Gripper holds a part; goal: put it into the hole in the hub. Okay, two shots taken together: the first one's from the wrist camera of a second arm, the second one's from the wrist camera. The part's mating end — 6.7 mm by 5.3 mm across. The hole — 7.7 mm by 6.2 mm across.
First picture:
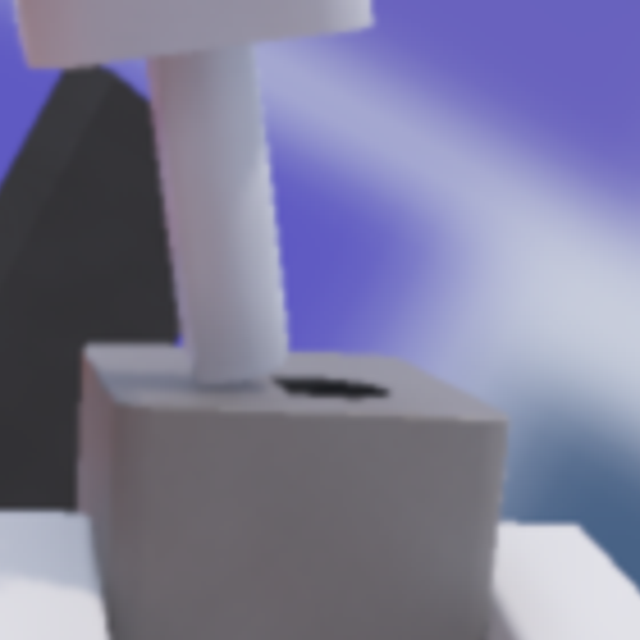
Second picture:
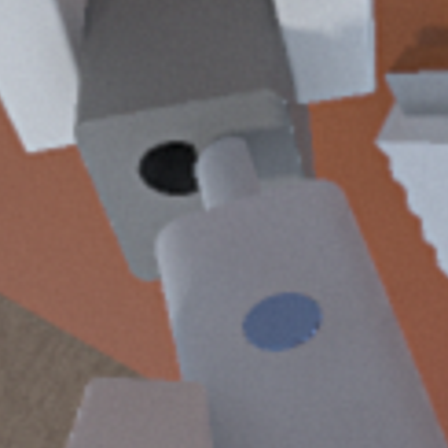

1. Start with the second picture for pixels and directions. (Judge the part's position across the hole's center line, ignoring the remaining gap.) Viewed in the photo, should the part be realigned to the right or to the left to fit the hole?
Left
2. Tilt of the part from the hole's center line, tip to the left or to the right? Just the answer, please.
left
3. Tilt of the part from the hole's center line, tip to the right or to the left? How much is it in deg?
9 deg left
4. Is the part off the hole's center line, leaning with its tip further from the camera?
yes
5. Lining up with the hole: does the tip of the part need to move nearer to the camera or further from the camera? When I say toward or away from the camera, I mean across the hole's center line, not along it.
further
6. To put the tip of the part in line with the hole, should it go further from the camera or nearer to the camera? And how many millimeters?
1.6 mm further
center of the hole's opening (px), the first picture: (321, 387)
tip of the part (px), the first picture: (226, 362)
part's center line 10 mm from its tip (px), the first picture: (204, 179)
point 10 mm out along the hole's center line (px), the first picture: (332, 202)
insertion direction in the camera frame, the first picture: [-0.04, 0.97, 0.25]
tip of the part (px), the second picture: (230, 165)
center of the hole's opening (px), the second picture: (177, 169)
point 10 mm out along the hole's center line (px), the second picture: (176, 247)
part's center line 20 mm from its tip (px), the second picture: (271, 296)
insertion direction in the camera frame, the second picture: [0.01, -0.81, 0.59]
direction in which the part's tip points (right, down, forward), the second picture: [-0.14, -0.66, 0.74]
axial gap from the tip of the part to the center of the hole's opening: 1.2 mm
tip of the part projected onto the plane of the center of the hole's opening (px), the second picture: (230, 156)
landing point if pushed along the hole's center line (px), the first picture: (225, 384)
